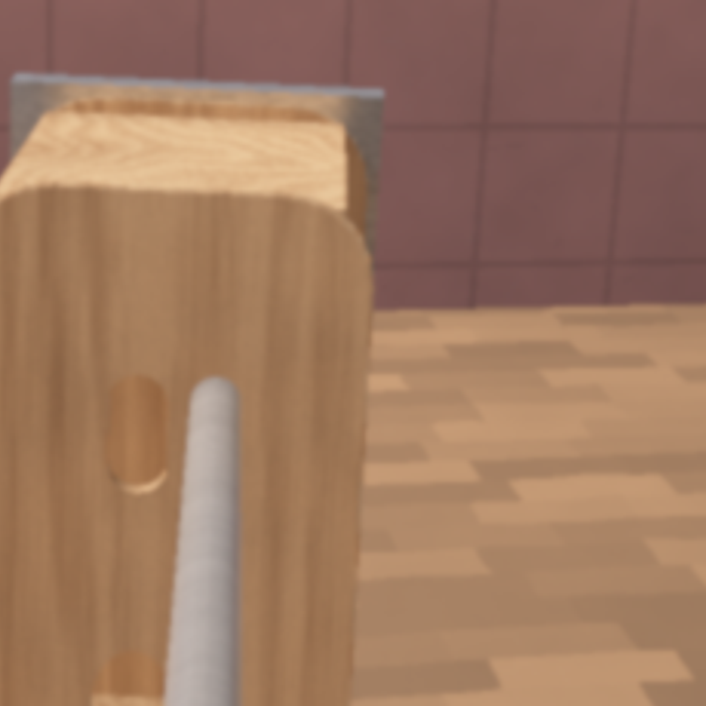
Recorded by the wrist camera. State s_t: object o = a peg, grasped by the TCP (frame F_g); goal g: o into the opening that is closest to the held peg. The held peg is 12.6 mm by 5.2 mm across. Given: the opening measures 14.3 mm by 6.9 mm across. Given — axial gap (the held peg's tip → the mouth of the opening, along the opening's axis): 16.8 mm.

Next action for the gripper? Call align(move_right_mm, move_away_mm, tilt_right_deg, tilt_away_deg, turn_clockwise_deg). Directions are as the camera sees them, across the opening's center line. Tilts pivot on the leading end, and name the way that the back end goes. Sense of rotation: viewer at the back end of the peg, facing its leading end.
align(-8.1, 9.0, -2, 5, -2)
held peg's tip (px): (213, 436)
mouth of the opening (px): (137, 434)
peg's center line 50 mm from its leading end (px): (204, 647)
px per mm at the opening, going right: 8.8
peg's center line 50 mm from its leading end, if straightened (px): (172, 696)
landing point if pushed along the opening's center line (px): (223, 376)
